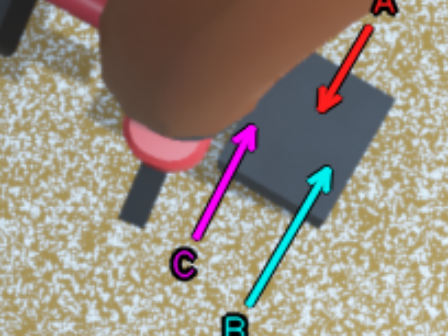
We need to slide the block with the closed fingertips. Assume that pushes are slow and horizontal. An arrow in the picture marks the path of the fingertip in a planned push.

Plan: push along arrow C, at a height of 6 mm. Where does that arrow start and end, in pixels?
From (196, 236) to (251, 128)

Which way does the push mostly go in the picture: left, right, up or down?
up

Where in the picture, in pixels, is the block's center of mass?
(304, 136)

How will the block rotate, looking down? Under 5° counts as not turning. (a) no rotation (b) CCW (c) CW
c
